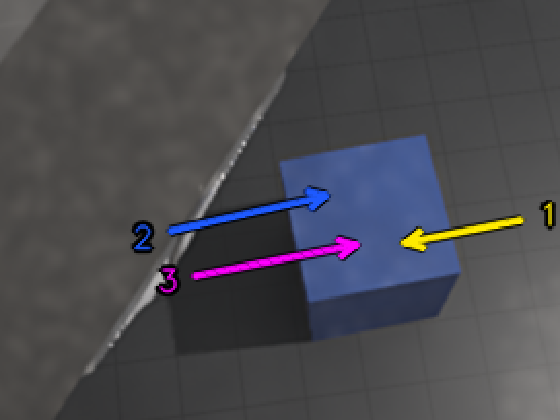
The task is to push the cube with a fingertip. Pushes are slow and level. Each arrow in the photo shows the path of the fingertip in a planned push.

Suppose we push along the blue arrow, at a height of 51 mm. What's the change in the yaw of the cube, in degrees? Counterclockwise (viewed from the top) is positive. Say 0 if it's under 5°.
-26
